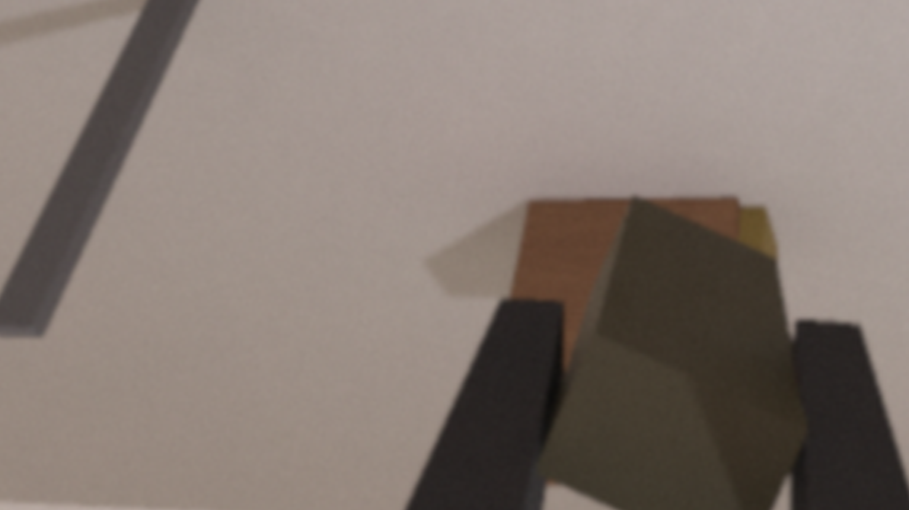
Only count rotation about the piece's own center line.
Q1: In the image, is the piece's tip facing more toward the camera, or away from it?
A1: away

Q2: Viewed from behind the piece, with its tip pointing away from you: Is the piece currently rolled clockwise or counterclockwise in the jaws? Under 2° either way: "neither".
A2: clockwise
